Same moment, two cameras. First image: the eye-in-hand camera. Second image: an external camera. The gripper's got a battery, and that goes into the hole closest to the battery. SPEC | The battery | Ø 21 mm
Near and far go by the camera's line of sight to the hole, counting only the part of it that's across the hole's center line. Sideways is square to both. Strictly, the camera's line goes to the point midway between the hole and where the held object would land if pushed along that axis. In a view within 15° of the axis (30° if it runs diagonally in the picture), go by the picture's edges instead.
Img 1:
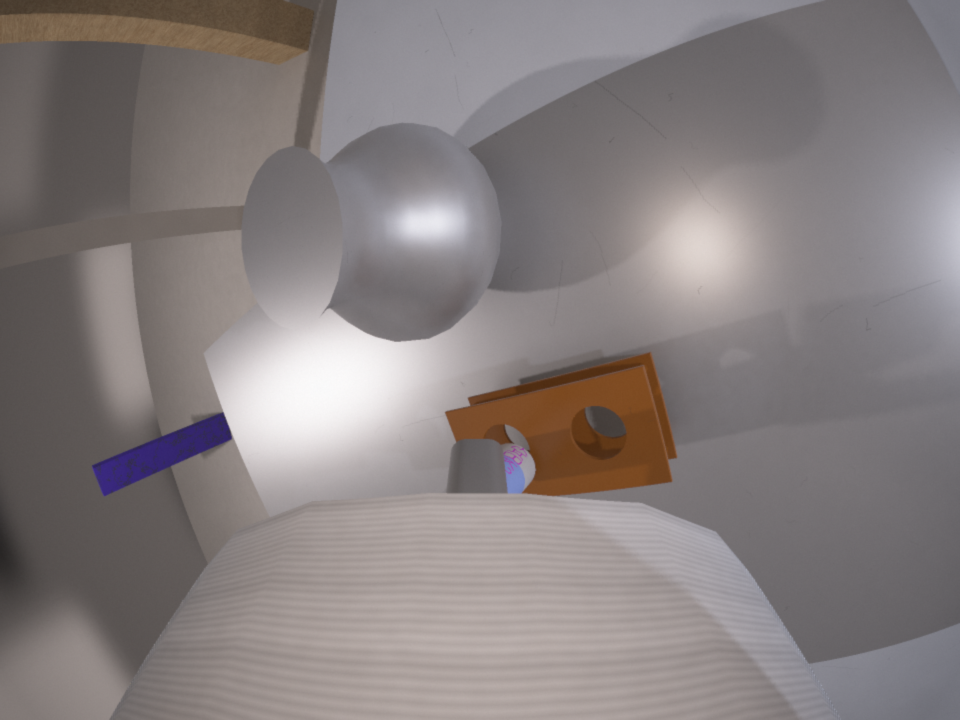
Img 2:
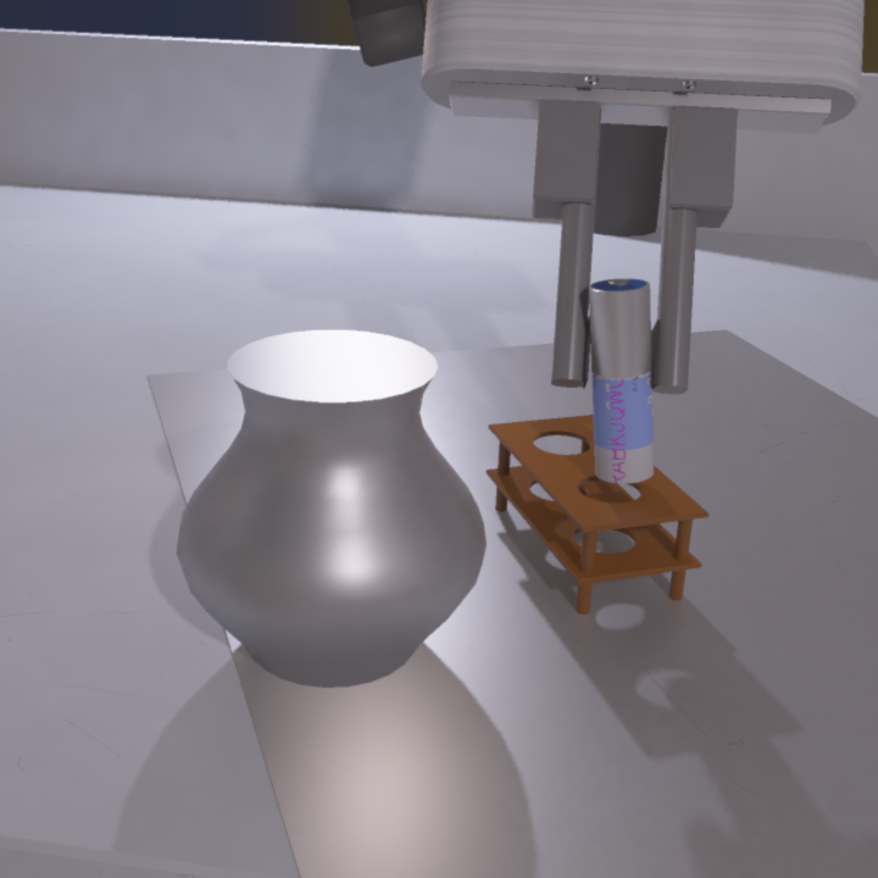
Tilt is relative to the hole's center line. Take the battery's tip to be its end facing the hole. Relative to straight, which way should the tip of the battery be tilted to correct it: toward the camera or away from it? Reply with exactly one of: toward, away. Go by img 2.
away

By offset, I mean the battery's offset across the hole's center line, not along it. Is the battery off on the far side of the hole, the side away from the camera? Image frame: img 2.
Yes

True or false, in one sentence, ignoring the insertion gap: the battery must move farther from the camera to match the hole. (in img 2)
False, it must not move farther from the camera.

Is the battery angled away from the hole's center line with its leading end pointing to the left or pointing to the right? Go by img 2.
Right

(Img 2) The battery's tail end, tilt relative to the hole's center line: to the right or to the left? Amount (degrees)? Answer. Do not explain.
7.0 deg left
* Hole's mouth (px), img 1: (505, 448)
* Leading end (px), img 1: (512, 465)
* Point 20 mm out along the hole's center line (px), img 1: (483, 469)
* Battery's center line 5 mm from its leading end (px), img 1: (508, 470)
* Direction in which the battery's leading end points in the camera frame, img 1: [0.44, -0.15, 0.89]
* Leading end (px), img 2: (624, 473)
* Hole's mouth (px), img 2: (609, 488)
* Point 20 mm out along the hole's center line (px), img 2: (614, 438)
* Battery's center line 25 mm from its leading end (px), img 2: (622, 408)
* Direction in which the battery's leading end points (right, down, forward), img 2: [0.08, 0.94, 0.33]
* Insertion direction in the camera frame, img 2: [-0.03, 0.92, 0.40]
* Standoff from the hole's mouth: 4.0 mm
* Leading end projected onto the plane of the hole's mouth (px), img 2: (623, 483)
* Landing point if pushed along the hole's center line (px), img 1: (516, 461)
